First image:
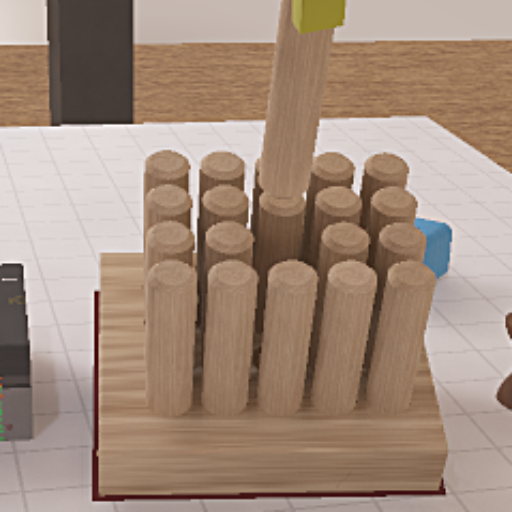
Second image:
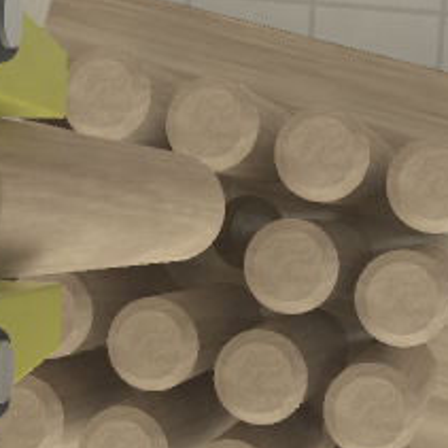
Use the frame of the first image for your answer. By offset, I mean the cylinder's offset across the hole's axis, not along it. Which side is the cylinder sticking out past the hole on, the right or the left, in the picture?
left
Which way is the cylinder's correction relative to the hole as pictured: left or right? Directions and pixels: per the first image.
Right
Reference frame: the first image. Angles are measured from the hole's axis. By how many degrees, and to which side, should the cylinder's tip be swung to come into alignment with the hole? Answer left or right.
2 degrees, right
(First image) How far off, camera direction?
6.1 mm too close to the camera.
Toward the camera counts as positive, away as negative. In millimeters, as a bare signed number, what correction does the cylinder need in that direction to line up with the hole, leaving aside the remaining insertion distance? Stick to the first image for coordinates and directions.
-6.1
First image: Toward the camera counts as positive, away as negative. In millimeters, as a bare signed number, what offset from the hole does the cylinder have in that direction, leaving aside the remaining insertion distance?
6.1
